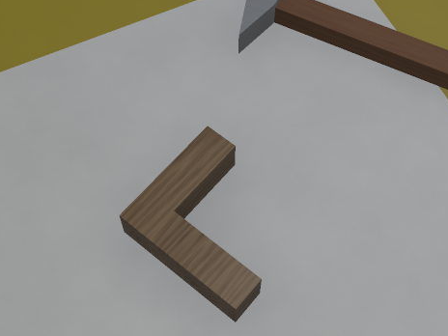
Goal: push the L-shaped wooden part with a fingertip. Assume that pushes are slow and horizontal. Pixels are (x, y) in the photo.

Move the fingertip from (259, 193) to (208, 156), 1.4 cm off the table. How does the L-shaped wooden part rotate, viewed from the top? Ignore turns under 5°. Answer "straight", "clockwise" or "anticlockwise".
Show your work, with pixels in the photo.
In the photo, it goes mostly left.
The center of mass is at (190, 222).
The push's line passes above the center of mass.
Pushing left, above the center of mass, turns it counterclockwise.
Answer: anticlockwise
